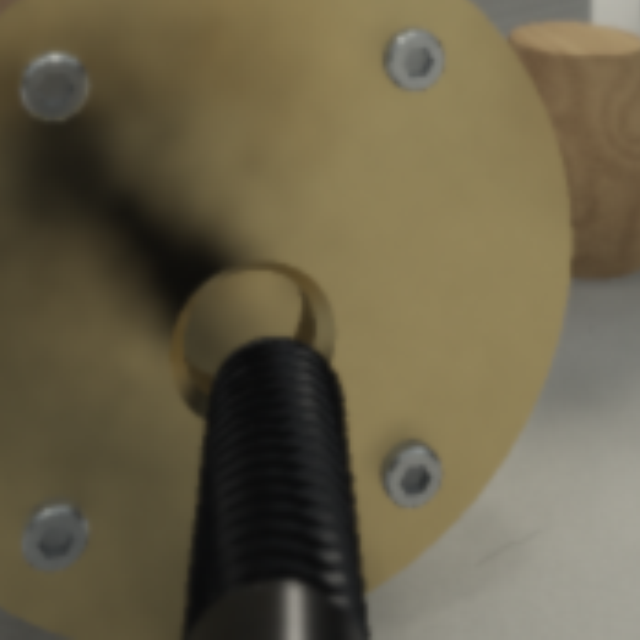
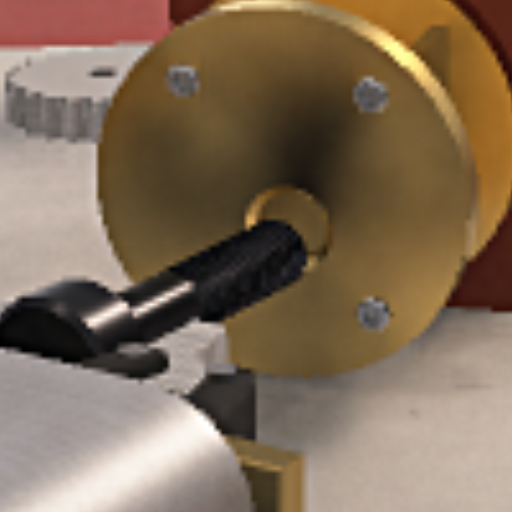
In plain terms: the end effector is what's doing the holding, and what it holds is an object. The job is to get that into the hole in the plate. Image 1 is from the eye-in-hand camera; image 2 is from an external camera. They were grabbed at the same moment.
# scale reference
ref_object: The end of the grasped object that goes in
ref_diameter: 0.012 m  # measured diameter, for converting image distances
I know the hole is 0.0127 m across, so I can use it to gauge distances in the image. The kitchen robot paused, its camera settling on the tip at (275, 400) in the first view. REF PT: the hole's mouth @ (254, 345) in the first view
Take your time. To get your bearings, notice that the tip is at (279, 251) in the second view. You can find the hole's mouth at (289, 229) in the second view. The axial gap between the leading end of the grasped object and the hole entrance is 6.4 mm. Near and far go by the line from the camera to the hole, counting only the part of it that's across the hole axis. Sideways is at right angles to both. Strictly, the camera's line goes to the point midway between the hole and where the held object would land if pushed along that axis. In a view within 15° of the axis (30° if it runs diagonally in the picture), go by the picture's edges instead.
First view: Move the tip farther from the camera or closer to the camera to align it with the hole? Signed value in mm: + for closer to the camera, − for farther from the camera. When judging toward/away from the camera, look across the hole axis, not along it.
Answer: 1.6
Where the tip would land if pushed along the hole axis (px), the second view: (291, 238)
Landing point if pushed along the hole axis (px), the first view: (257, 362)
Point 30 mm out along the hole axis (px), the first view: (363, 568)
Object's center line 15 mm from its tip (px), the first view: (275, 509)
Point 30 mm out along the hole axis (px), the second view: (232, 291)
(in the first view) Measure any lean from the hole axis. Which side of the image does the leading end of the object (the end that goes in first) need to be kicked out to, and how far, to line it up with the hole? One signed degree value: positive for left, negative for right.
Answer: 13°
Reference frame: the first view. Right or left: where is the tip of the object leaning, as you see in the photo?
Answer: right
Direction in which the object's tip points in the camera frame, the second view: [0.46, -0.28, 0.84]
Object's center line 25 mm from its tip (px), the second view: (194, 295)
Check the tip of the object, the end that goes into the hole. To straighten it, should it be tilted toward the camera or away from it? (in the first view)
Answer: Toward the camera
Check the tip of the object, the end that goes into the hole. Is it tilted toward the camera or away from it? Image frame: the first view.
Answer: Away from it
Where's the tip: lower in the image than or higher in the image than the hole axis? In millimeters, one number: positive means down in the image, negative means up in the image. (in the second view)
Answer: 1.6
